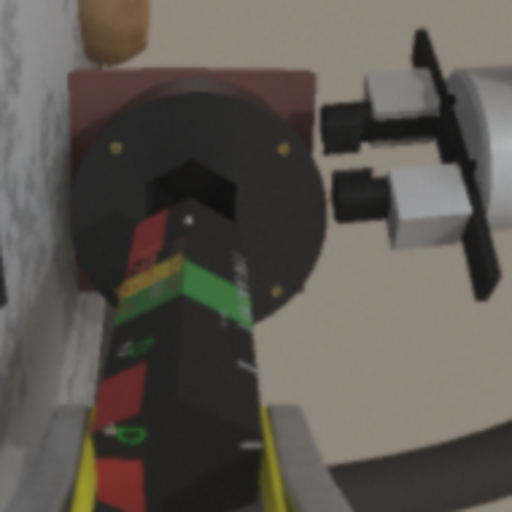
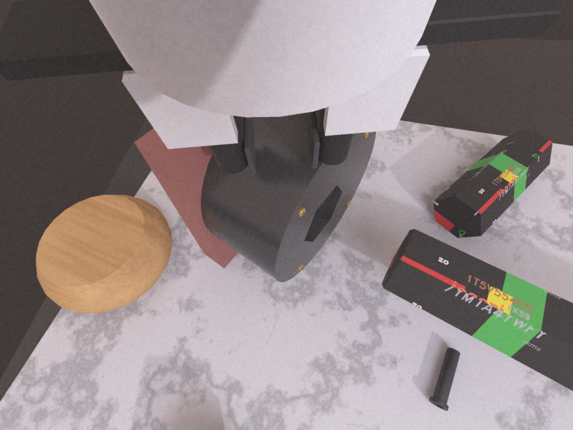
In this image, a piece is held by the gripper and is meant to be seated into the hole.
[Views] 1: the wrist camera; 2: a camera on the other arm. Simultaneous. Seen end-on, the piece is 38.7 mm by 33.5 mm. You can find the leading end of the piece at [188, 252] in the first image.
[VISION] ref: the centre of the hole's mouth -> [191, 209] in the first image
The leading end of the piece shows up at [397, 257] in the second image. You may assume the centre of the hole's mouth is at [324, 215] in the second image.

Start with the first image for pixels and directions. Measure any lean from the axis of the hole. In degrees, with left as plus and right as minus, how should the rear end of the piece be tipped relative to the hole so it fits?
-1.7°

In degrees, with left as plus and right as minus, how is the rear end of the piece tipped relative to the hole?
+1.7°

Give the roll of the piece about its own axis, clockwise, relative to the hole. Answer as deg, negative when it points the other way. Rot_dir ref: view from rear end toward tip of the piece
0.0

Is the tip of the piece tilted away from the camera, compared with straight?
No

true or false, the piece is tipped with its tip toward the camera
true

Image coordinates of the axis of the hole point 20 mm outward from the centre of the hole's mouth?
[191, 225]

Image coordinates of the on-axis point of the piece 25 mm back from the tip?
[186, 290]

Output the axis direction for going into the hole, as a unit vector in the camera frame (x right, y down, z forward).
[0.01, -0.33, 0.94]

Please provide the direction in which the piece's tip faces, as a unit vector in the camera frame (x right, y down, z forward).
[0.04, -0.41, 0.91]

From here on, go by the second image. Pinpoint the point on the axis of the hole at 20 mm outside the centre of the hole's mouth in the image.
[354, 232]

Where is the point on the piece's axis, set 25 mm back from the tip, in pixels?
[444, 281]

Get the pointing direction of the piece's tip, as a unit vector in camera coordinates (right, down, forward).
[-0.85, -0.44, 0.27]

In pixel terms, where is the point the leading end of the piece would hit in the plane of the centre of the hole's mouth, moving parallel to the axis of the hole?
[324, 215]

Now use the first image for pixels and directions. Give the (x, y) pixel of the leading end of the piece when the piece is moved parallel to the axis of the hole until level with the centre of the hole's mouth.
[188, 210]
